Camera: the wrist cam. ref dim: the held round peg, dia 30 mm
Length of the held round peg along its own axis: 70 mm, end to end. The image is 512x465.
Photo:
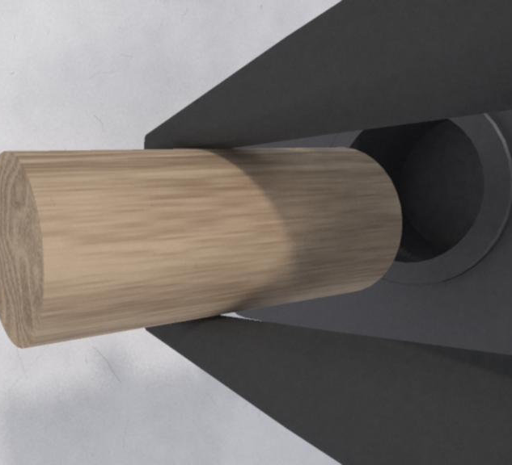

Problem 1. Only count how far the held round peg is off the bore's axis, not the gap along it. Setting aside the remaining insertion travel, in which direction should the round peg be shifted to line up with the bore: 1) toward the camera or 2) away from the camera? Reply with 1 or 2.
1
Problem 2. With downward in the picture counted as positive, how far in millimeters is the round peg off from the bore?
+6.5 mm
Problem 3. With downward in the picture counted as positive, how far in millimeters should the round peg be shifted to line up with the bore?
-6.5 mm
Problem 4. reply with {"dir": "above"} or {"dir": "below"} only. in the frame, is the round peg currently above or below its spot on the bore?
{"dir": "below"}
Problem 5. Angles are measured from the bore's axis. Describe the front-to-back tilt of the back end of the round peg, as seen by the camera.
Leaning away from the camera
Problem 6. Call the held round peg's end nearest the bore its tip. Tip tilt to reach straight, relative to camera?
5° away from the camera.
